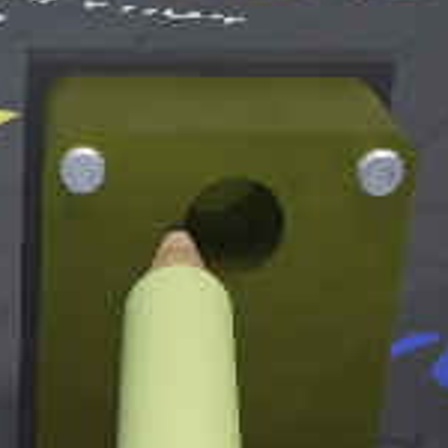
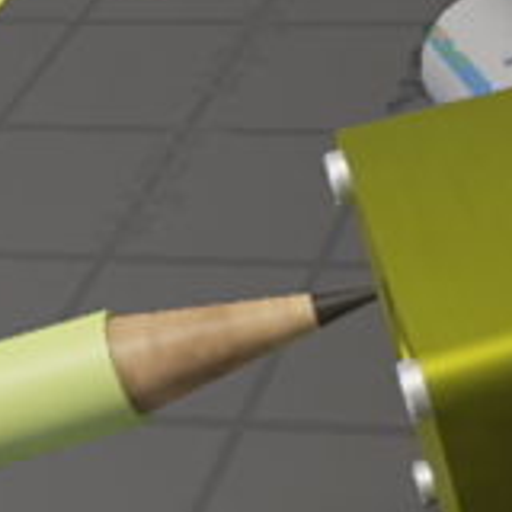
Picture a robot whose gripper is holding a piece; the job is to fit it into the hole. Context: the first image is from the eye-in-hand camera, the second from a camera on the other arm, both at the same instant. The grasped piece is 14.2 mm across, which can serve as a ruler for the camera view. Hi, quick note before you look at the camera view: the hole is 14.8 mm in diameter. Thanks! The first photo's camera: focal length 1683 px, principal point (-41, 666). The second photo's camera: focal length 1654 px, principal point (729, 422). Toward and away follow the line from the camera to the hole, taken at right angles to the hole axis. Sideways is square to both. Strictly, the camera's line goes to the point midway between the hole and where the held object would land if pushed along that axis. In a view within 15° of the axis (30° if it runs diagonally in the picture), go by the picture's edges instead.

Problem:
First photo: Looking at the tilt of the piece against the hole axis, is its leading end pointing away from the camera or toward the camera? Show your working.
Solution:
If it were straight, the piece would be seen about 19° from end-on
It's seen about 23° from end-on
Its rear end leans 23 - 19 = 4° away from the camera, so its leading end points toward the camera
So: toward

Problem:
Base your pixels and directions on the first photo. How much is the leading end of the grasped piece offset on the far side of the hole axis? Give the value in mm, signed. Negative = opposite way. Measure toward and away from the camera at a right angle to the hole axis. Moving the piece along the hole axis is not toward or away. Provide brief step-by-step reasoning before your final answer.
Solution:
The first photo: leading end at (177, 224), hole at (233, 227)
The second photo: leading end at (376, 293), hole at (400, 336)
Let g be the gap along the axis, d the offset away from the first photo's camera, and s the offset to the right in the first photo
s ≈ -7.6 mm
In the first photo it looks -3.5 mm out along the axis: 0.33 g + 0.94 d + 0.04 s = -3.5
In the second photo it looks 1.2 mm out along the axis: 1.0 g + 0.01 d - 0.04 s = 1.2
Solving: g = 0.9 mm, d = -3.7 mm
So: -3.7

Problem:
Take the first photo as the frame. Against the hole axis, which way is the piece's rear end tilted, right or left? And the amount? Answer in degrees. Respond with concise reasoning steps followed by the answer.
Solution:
Leading end at (177, 224)
50 mm back along its center line: (177, 384)
If it were straight, that would be at (213, 353)
The difference has a component of 43.2 px left
At about 8.31 px/mm, that's 43.2 / 8.31 = 5.2 mm
Its rear end leans asin(5.2 / 50) = 6° that way, so its leading end points right
So: left, 6°
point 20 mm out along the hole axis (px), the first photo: (250, 273)
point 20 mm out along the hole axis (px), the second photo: (231, 384)
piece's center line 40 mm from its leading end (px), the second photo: (50, 390)
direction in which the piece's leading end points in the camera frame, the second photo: [0.95, -0.30, 0.09]
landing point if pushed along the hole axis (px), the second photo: (384, 290)
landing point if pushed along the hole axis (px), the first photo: (176, 222)
